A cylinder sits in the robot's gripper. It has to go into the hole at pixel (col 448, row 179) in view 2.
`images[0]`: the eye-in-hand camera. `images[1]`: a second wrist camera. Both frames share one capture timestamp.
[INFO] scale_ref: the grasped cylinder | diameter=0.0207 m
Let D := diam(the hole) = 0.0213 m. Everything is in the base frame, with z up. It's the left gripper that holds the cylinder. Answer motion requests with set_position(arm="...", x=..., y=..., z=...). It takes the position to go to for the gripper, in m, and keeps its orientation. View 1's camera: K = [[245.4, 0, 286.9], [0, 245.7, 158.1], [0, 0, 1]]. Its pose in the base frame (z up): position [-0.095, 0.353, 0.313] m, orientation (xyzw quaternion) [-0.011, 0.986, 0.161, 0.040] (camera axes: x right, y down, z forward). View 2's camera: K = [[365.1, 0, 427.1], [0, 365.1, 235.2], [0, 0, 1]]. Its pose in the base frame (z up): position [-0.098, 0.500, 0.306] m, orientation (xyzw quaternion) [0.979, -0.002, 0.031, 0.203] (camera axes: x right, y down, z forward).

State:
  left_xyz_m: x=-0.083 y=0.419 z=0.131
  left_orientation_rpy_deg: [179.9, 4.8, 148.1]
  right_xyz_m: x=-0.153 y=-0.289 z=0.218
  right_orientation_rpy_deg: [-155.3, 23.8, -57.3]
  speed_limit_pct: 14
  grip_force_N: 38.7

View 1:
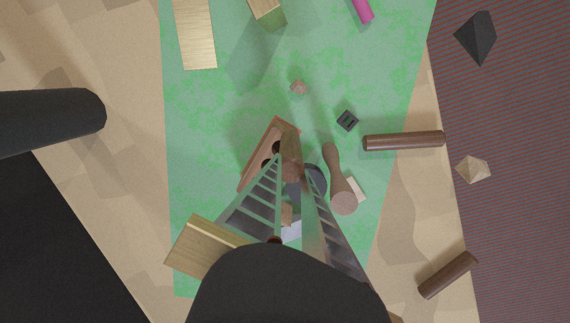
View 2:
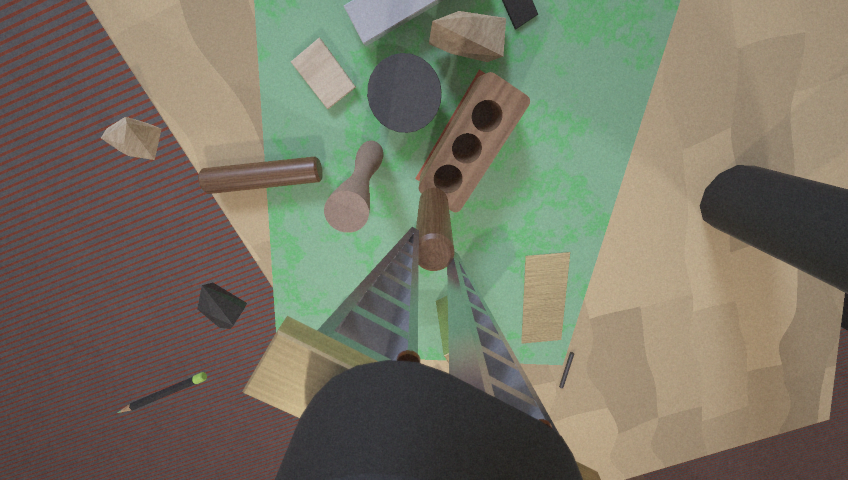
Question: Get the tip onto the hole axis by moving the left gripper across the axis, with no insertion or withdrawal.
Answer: set_position(arm="left", x=-0.073, y=0.434, z=0.131)
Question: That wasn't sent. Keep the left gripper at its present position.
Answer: set_position(arm="left", x=-0.083, y=0.419, z=0.131)
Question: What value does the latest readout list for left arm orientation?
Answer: [179.9, 4.8, 148.1]
